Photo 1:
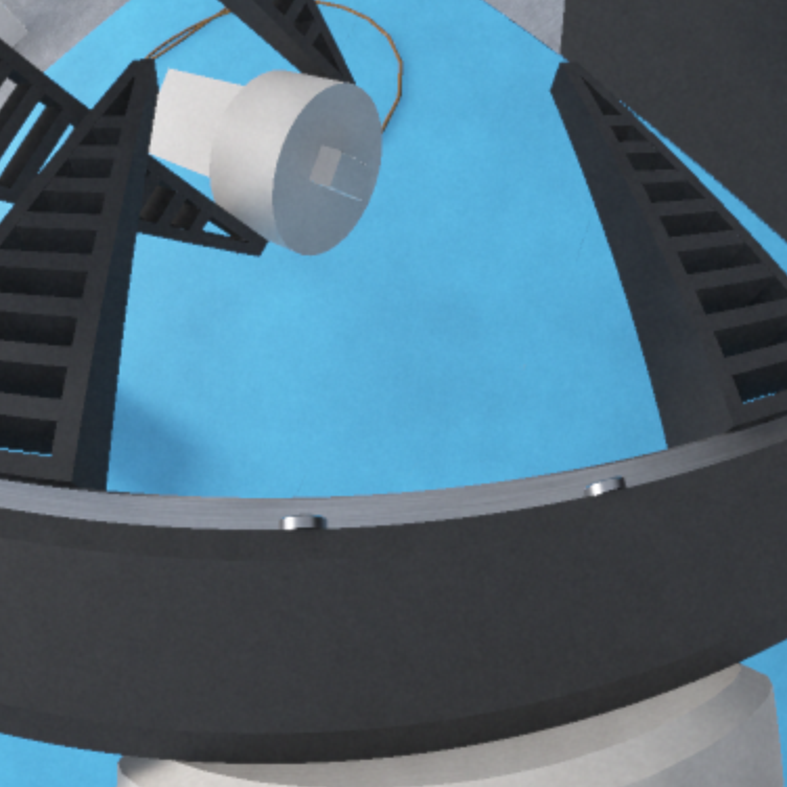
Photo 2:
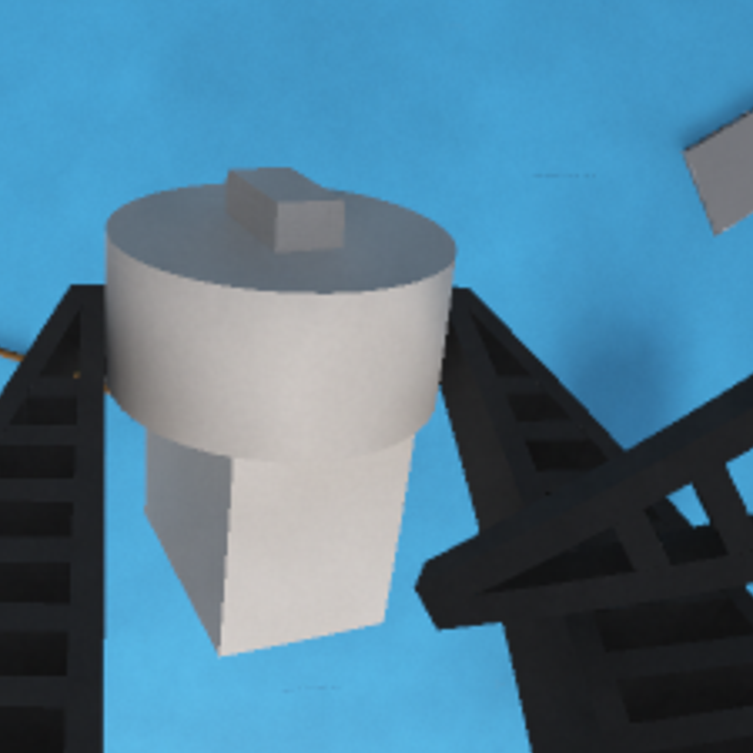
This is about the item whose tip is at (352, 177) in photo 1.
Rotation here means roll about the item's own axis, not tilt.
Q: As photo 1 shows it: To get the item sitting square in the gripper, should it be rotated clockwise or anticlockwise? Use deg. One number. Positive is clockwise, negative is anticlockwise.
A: 14.4
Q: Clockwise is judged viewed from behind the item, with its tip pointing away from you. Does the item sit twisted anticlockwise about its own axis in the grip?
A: no
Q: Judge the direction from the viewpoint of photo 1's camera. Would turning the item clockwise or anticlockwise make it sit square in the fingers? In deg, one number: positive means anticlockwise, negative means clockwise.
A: -14.4
